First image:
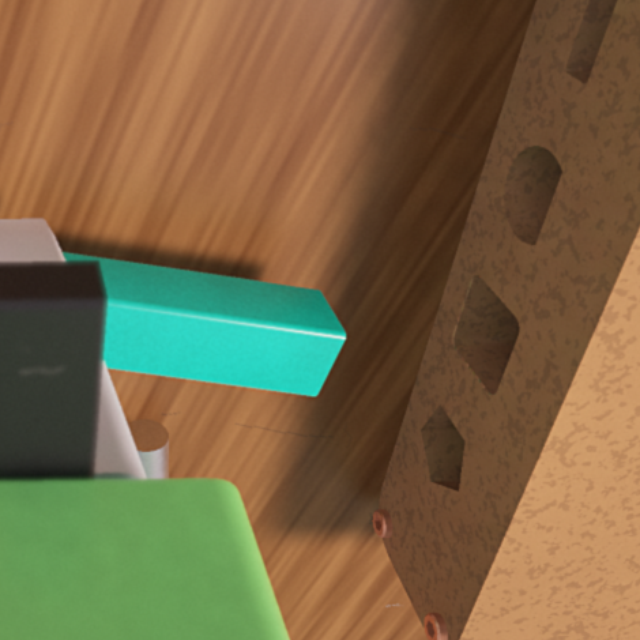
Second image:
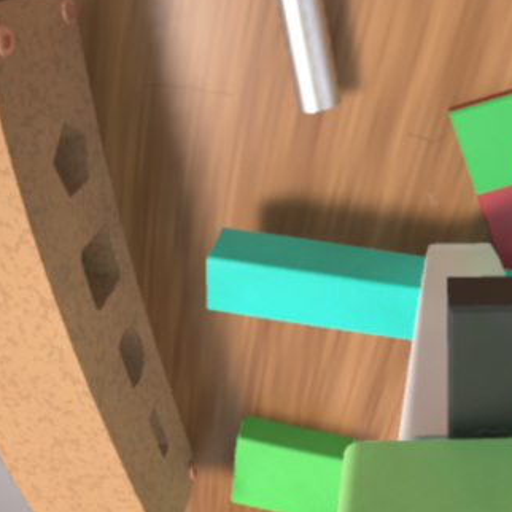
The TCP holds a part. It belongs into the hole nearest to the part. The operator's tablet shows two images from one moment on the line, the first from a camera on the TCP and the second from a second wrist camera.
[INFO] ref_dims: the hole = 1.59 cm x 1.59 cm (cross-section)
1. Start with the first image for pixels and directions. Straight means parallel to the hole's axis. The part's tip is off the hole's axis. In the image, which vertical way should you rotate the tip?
Up

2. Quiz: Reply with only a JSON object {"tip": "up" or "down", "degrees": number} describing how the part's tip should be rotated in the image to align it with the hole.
{"tip": "up", "degrees": 9}

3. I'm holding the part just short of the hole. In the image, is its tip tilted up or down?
Down

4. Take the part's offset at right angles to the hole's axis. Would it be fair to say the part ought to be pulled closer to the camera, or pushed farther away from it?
pushed

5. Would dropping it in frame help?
No

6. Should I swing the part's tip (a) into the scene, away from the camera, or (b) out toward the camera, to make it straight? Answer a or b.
b
